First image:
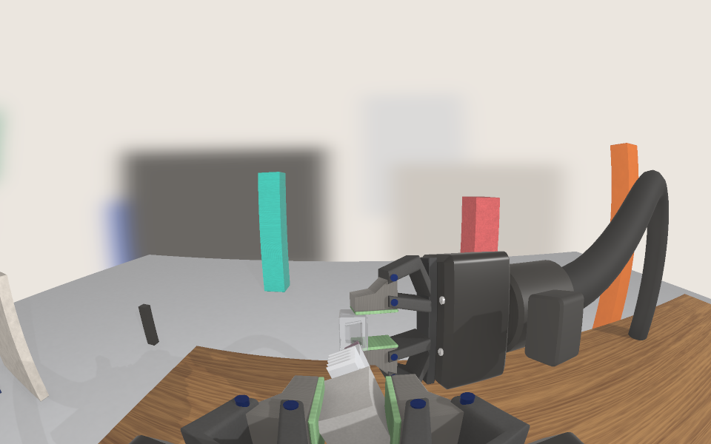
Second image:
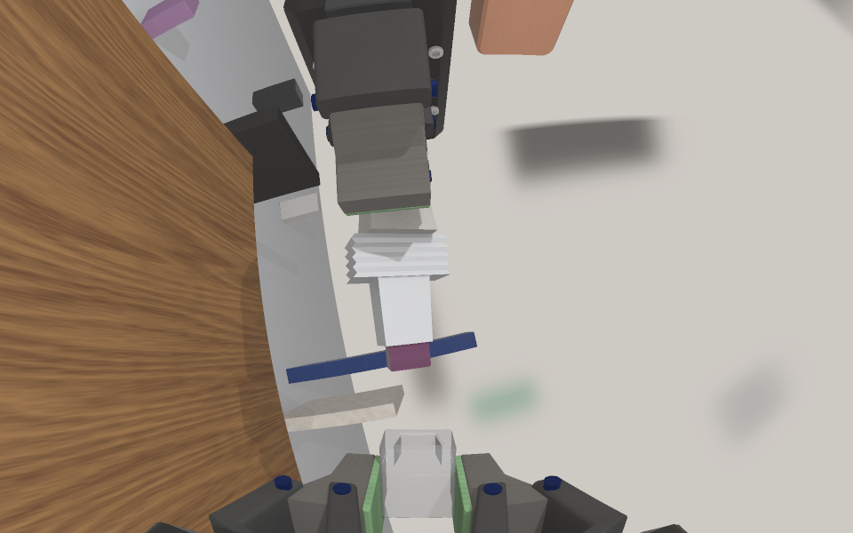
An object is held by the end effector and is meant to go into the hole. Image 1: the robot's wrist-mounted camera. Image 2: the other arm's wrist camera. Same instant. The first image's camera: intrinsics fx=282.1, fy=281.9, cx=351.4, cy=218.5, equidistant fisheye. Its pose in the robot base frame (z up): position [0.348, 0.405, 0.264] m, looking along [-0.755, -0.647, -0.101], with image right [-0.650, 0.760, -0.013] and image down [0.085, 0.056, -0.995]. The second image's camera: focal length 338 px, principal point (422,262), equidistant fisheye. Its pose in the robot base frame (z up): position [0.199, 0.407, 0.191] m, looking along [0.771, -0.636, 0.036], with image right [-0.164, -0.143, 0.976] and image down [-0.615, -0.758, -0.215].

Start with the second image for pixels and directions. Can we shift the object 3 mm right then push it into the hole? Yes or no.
No. Tilt the object's back end 5° right and 2° to the near side, pivoting on its tip. Turn it 22° clockwise, as seen from its back end. Then make that move, and guide it straight in.
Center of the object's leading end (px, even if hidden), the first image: (355,352)
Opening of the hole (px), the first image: (353,334)
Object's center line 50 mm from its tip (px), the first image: (355,411)
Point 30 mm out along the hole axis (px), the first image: (355,352)
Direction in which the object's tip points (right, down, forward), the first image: [0.01, 0.02, 1.00]
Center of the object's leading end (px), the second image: (406,368)
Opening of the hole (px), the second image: (417,438)
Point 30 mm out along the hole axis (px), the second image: (417,340)
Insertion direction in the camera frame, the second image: [0.00, 0.99, -0.15]
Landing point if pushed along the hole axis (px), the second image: (407,438)
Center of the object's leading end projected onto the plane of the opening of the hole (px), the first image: (353,339)
